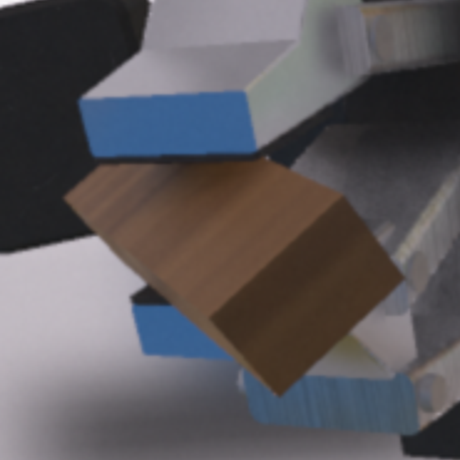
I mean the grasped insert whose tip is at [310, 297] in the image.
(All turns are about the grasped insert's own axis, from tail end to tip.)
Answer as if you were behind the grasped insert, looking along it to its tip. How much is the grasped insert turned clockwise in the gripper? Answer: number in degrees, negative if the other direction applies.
+27
